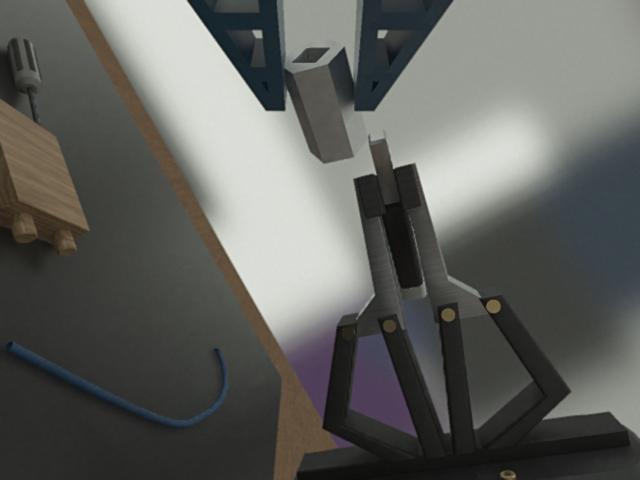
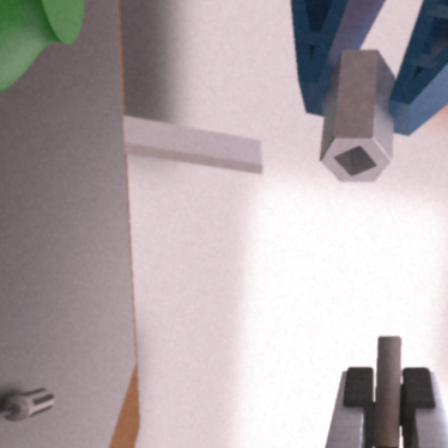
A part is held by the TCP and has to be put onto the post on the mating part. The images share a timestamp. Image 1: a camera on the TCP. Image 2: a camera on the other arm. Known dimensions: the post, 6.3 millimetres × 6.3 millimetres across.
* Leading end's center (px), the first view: (338, 146)
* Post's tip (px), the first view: (377, 136)
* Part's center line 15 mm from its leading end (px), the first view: (322, 93)
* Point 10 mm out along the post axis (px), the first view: (371, 110)
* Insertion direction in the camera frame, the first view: [0.28, 0.68, 0.68]
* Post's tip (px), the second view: (389, 338)
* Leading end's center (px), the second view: (355, 161)
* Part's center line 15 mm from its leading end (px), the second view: (359, 107)
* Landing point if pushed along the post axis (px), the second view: (348, 262)
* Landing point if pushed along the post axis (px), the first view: (359, 214)
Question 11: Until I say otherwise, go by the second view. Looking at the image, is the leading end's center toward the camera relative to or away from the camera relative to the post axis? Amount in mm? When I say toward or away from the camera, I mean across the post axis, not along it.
37 mm toward
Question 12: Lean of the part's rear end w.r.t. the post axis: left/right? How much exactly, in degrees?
0 deg
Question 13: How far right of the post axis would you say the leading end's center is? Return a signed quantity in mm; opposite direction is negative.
-10
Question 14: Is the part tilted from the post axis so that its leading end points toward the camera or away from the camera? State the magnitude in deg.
0 deg
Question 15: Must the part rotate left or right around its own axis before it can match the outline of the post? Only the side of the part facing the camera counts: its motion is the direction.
Right
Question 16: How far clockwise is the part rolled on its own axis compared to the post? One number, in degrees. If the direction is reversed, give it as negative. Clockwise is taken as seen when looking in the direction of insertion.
30
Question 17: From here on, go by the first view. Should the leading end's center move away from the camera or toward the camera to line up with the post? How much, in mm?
37 mm away
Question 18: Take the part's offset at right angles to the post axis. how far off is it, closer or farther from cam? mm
closer, 37 mm
